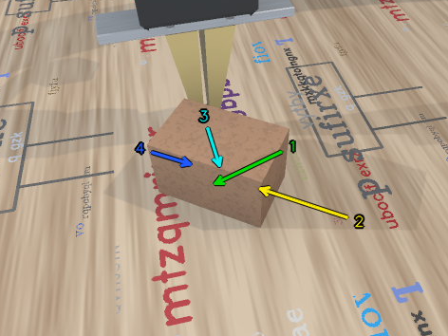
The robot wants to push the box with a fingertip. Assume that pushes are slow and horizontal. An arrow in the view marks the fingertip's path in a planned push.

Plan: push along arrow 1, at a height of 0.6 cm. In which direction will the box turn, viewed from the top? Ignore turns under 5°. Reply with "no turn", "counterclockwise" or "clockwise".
clockwise
